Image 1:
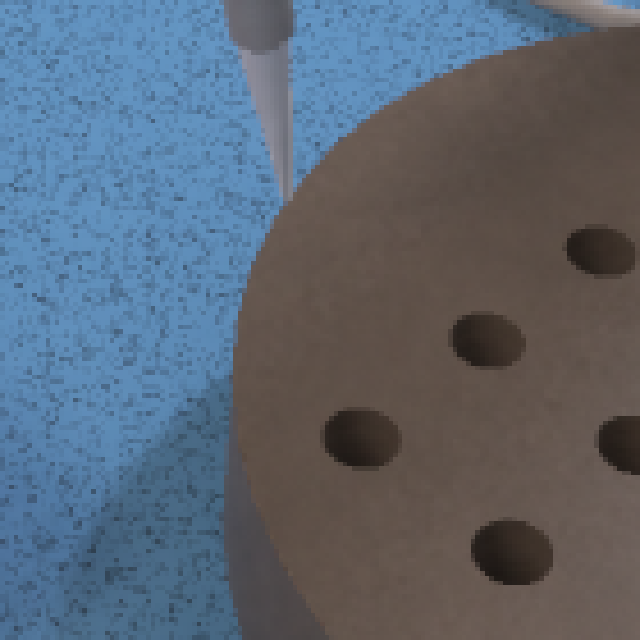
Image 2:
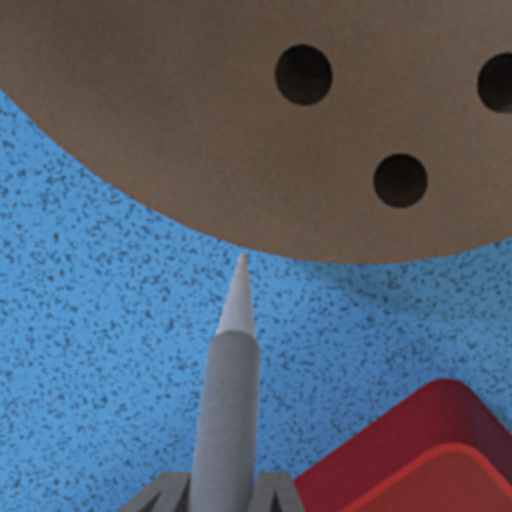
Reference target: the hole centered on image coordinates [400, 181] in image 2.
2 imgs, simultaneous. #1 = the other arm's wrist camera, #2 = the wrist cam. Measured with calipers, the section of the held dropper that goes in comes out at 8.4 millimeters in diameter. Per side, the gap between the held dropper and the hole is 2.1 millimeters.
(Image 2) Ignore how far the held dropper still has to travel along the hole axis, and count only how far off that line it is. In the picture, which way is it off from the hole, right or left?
left

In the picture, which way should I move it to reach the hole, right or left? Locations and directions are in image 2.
right

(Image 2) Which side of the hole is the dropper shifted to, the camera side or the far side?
The far side, 18 mm.

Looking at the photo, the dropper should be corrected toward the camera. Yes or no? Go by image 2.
Yes

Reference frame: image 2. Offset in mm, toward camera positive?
-18 mm

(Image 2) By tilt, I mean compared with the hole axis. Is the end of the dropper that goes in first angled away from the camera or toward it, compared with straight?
toward

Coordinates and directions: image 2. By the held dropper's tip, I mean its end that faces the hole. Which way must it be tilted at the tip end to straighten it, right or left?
right
